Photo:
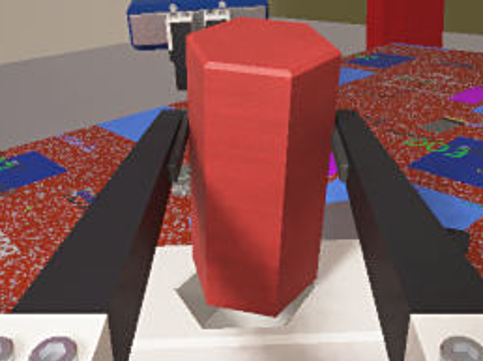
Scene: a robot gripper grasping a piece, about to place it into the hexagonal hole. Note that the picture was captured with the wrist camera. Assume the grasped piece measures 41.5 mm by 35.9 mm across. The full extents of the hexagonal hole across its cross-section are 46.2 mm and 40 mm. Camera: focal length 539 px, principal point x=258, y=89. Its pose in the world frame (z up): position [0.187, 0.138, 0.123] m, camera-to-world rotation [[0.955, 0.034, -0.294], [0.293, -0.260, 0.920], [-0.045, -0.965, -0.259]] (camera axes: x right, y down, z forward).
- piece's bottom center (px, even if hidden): x=253, y=270
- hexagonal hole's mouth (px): x=245, y=284
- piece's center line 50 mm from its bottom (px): x=258, y=139
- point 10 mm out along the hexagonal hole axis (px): x=244, y=257
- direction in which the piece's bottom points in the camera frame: [-0.03, 0.89, 0.45]
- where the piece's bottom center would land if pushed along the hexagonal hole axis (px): x=253, y=285
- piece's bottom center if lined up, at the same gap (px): x=244, y=269
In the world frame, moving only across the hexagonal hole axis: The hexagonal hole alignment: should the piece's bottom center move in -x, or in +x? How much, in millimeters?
-x, 3 mm
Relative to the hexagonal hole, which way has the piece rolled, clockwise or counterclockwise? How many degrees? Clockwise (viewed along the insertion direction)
clockwise, 11°
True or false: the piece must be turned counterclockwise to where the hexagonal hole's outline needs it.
True
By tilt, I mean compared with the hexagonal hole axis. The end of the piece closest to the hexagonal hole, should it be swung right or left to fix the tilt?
It should be swung right.
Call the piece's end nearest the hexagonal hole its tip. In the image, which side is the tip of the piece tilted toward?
Left
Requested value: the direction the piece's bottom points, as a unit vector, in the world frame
[-0.13, 0.17, -0.98]
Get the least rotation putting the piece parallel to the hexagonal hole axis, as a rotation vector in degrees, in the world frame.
[-10, -8, 0]
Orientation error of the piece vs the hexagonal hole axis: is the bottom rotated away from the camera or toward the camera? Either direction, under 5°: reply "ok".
away
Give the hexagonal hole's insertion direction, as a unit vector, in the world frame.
[0.00, 0.00, -1.00]
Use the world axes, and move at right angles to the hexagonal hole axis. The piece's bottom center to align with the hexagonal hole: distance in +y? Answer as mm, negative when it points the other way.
0
